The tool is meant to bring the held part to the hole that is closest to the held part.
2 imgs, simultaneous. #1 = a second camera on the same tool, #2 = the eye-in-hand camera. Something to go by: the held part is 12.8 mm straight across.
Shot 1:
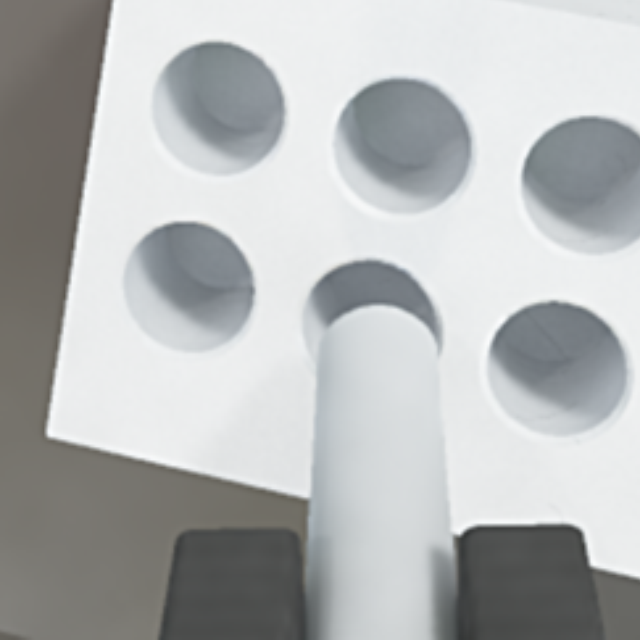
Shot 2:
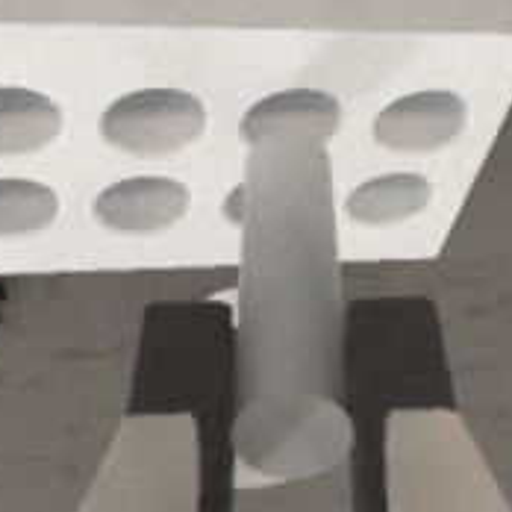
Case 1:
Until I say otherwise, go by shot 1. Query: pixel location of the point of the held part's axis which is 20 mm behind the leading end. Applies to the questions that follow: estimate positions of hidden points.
(379, 506)

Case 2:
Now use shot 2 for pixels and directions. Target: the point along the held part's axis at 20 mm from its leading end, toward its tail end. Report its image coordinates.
(289, 272)

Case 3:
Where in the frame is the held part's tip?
(287, 162)

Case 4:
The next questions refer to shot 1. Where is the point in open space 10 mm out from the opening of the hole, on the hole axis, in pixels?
(356, 373)

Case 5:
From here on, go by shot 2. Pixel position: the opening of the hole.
(293, 124)

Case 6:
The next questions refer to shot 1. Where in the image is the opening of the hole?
(368, 330)

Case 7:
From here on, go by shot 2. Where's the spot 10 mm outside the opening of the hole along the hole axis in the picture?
(302, 183)

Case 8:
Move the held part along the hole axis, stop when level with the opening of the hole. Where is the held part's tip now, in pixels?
(282, 128)

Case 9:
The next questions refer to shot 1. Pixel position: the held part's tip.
(377, 349)

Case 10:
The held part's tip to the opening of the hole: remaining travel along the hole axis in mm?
5.9 mm

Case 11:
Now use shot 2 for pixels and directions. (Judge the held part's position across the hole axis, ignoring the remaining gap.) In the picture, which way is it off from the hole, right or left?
left

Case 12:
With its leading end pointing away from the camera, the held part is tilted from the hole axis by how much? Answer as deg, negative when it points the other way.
16

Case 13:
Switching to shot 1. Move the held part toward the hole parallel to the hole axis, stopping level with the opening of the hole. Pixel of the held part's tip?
(383, 324)

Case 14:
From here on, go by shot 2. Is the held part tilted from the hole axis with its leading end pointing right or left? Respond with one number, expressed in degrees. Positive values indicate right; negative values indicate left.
5

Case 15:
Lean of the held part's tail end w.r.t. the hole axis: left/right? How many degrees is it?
5° left
